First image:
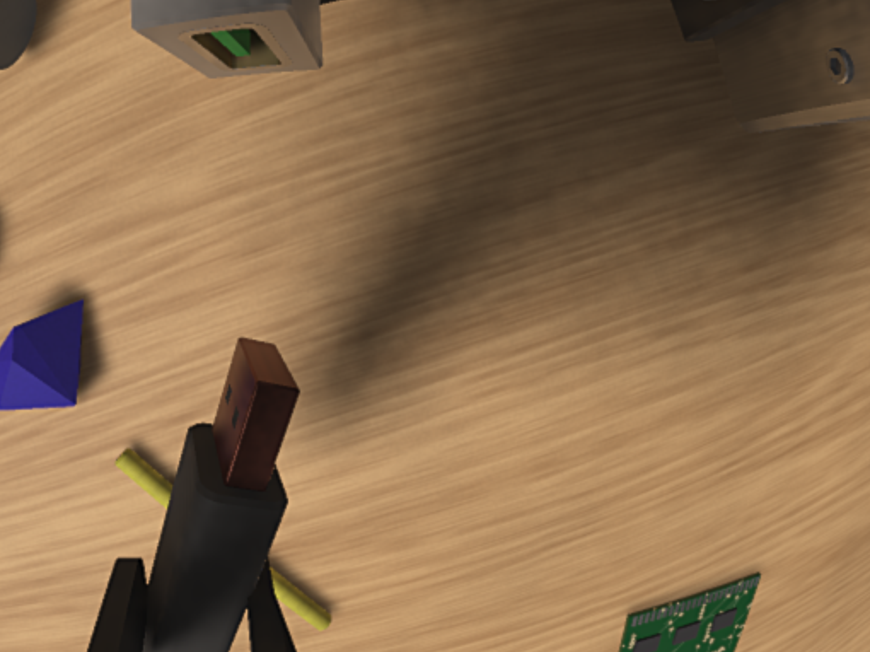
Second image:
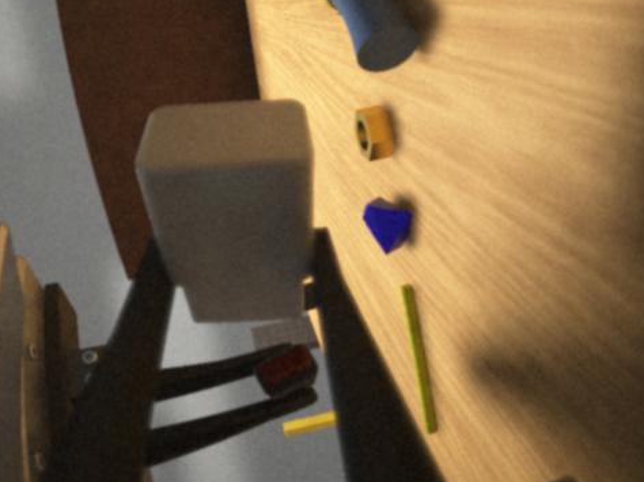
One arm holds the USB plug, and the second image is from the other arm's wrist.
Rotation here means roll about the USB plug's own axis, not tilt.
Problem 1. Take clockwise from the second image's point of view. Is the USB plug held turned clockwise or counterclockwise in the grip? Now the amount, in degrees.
counterclockwise, 6°
